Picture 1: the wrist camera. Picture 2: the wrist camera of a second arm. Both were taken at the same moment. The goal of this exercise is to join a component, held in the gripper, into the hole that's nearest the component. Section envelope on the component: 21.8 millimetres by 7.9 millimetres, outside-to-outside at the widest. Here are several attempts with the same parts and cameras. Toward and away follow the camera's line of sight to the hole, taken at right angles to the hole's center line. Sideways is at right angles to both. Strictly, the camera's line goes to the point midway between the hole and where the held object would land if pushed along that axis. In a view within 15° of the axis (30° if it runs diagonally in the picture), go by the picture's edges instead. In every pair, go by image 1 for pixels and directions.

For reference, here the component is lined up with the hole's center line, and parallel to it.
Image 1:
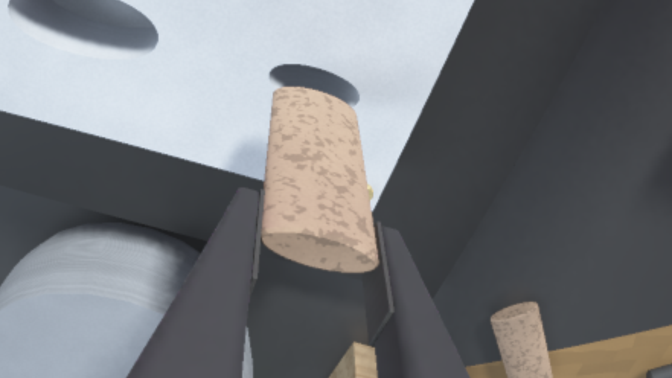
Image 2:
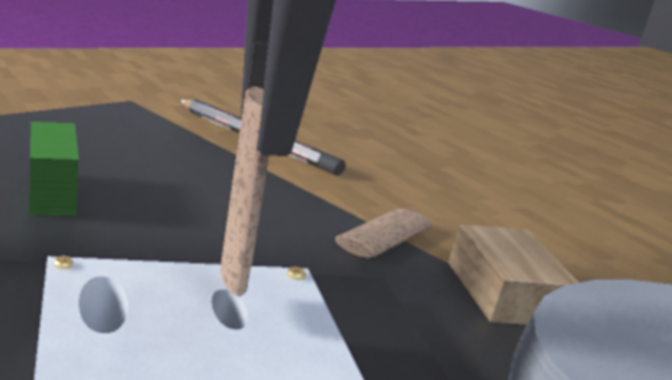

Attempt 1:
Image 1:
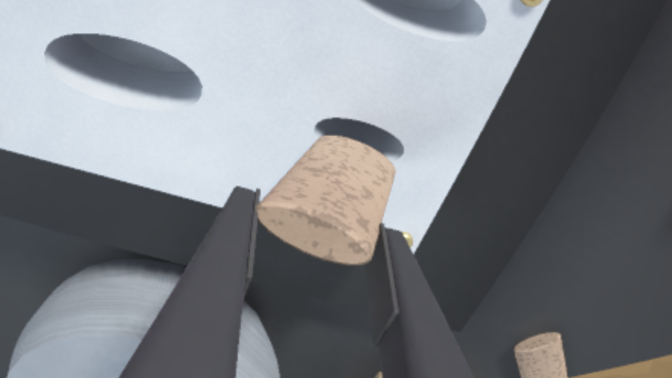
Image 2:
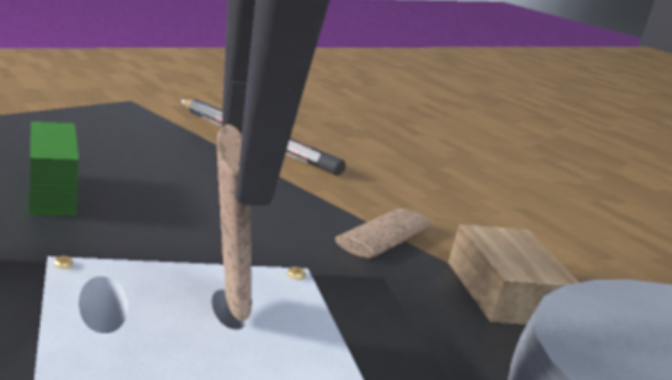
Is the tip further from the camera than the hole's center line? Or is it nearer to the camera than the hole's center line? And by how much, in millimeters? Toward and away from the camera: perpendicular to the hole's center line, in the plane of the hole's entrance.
2 mm further
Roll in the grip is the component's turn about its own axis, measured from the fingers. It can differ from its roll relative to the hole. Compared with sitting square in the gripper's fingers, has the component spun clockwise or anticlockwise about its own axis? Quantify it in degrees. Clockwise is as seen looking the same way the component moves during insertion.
2° clockwise
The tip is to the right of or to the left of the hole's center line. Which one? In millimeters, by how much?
1 mm left
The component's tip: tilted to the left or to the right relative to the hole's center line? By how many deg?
9° right
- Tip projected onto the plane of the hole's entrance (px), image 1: [355, 146]
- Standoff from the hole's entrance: 5 mm

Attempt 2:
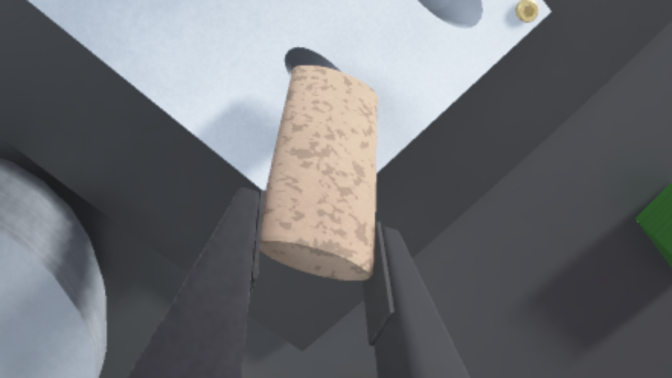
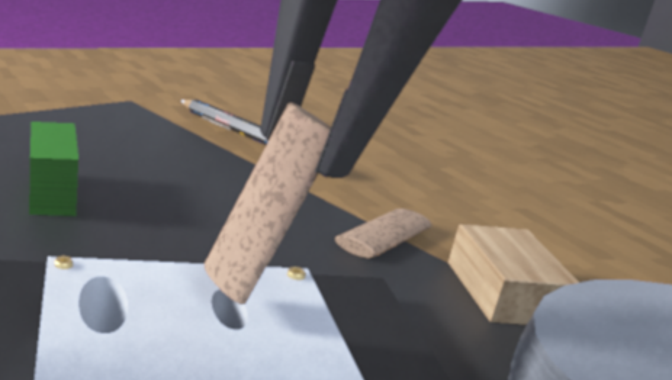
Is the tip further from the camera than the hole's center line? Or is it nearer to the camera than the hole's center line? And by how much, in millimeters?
1 mm nearer
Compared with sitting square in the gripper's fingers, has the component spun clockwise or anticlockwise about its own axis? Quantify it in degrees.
0°
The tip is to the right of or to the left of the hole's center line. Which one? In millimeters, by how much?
3 mm right
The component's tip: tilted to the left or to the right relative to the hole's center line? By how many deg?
18° right
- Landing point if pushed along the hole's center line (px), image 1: [329, 73]
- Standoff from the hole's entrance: 8 mm
